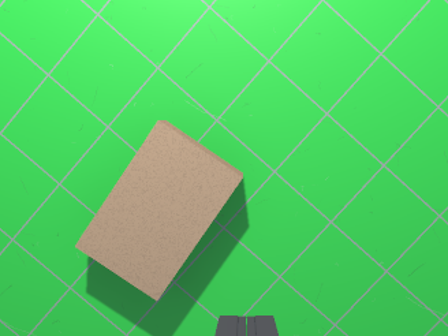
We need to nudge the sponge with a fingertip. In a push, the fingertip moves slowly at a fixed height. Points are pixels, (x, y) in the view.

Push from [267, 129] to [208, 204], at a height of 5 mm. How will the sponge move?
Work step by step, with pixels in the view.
In the view, it goes mostly down.
The center of mass is at [161, 208].
The push's line passes right of the center of mass.
Pushing down, right of the center of mass, turns it clockwise.
Answer: It slides, and turns clockwise by about 20° (seen from above).
